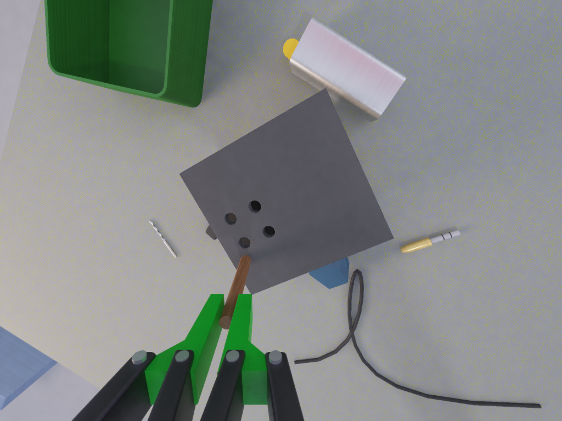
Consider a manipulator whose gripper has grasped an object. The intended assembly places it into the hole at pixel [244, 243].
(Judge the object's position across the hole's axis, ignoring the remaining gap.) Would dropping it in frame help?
No
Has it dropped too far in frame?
Yes
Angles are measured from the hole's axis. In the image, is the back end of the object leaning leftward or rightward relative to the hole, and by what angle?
Rightward, 8°
